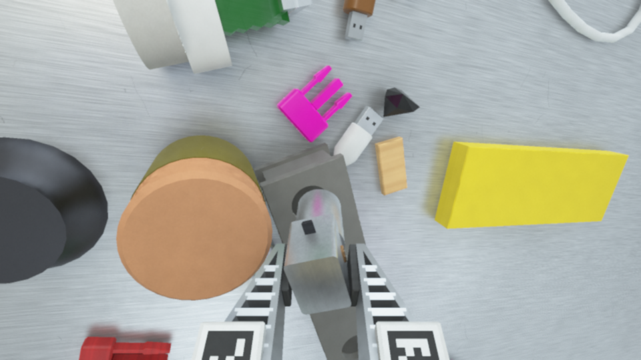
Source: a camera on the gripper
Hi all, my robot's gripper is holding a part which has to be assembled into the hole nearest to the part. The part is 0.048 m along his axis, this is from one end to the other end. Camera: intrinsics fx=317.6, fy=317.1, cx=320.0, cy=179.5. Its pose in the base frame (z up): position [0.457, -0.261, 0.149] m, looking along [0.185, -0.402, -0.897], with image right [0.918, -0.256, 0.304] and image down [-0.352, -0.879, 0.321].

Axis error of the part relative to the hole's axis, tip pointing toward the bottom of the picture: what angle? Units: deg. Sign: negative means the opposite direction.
-8
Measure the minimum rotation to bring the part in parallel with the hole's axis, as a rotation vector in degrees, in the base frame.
[-3, 19, 0]
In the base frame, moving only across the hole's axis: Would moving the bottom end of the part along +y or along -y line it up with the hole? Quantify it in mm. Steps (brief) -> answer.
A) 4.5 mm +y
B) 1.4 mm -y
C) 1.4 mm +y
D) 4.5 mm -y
Move right ≈ 0.1 mm, along [0.96, -0.27, 0.00]
Move toward the bottom of the picture ≈ 4.7 mm, along [-0.27, -0.96, 0.00]
y: 0.1 × -0.27 + 4.7 × -0.96 = -4.5 mm
Final answer: D
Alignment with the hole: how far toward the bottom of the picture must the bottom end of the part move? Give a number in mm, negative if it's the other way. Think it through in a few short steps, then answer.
Tip at [319, 206], hole at [310, 204]
Gap along the axis ≈ 14.3 mm
Pushed straight in, it lands at [310, 195]
Its miss has a component of 8.7 px toward the top of the picture
Scale that way ≈ 1.84 px/mm
Offset = 8.7 / 1.84 = 4.7 mm
Final answer: 4.7
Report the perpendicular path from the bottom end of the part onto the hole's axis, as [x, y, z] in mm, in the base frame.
[-1.1, -4.6, 0.0]
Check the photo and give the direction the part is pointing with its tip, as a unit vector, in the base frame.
[0.33, 0.05, -0.94]
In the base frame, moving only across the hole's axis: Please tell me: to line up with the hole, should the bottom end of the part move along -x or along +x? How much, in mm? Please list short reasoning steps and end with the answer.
Move right ≈ 0.1 mm, along [0.96, -0.27, 0.00]
Move toward the bottom of the picture ≈ 4.7 mm, along [-0.27, -0.96, 0.00]
x: 0.1 × 0.96 + 4.7 × -0.27 = -1.2 mm
Final answer: -x, 1.2 mm
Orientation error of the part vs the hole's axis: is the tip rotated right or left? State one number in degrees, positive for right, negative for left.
18
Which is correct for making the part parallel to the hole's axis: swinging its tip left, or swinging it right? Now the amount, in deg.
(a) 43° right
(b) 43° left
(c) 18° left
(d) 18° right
c
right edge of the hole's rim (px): [329, 201]
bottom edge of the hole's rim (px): [311, 221]
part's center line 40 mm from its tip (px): [318, 269]
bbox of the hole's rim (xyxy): [291, 185, 329, 222]
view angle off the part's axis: 32°
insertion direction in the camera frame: [-0.30, -0.32, 0.90]
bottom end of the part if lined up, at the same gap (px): [319, 216]
